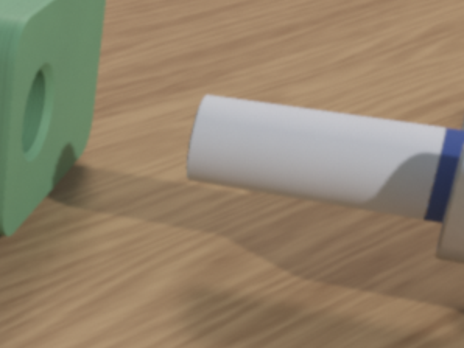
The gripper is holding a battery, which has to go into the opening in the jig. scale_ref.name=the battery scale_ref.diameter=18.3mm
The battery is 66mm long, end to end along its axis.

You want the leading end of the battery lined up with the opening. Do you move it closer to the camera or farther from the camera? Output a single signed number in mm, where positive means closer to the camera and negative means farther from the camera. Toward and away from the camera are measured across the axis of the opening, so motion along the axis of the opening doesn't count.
-0.2
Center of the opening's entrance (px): (38, 112)
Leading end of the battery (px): (196, 137)
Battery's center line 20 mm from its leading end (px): (297, 153)
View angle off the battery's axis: 82 degrees
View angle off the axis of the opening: 75 degrees
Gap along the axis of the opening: 34.6 mm
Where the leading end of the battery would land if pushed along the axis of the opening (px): (38, 113)
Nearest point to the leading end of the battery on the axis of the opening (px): (196, 136)
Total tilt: 0 degrees
